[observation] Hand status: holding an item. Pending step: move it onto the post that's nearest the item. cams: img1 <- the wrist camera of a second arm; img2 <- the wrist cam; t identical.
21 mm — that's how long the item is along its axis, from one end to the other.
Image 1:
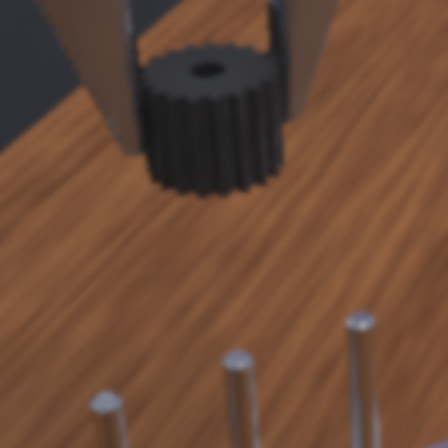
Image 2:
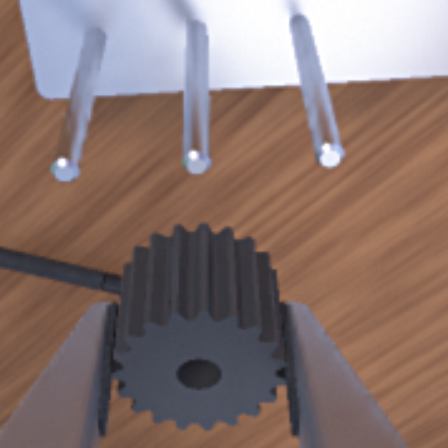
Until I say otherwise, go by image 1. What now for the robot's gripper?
Move the item 0.9 mm right and 4.9 mm closer to the camera. Then guide it straight on.
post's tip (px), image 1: (237, 356)
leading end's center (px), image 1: (216, 165)
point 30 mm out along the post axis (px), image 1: (226, 233)
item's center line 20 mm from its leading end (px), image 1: (207, 73)
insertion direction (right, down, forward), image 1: [0.05, 0.86, 0.52]
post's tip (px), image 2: (196, 166)
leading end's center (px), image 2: (199, 282)
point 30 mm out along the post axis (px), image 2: (196, 255)
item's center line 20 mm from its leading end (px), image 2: (199, 370)
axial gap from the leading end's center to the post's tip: 42.9 mm
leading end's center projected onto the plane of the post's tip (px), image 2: (199, 148)
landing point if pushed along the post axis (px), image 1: (231, 344)
